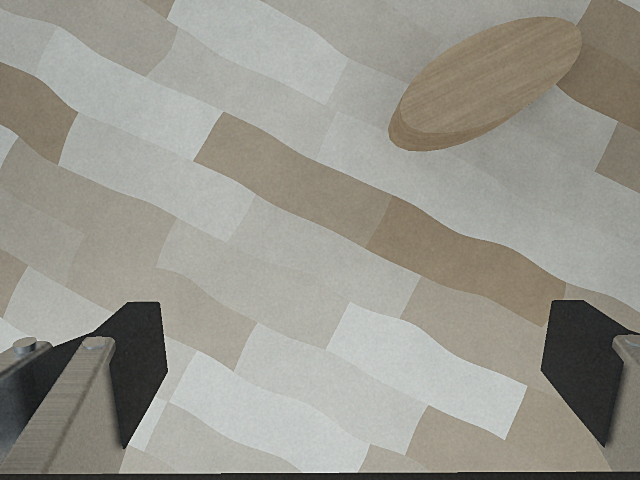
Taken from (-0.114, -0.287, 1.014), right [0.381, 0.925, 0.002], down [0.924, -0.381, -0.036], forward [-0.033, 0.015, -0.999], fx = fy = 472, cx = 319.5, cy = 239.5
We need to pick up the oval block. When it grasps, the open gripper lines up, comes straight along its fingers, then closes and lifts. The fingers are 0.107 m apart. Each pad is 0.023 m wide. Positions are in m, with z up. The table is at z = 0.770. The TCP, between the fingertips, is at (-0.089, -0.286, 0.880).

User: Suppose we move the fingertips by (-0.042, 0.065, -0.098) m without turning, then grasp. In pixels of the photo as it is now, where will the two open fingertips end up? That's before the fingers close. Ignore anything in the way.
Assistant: (319, 173) and (537, 173)

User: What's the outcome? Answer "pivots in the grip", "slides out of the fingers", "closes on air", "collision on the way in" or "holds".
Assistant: closes on air

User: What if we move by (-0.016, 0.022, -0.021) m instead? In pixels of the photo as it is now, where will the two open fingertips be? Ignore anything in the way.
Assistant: (229, 256) and (557, 255)

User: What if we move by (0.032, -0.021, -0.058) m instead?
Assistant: (192, 409) and (459, 408)

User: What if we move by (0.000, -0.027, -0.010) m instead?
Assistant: (93, 366) and (448, 364)

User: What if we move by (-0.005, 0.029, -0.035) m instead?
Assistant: (268, 277) and (568, 276)

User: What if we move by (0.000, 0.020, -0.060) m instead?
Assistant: (258, 294) and (519, 293)

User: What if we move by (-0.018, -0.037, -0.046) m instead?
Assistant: (95, 311) and (378, 310)

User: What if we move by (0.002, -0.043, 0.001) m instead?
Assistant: (21, 403) and (409, 402)
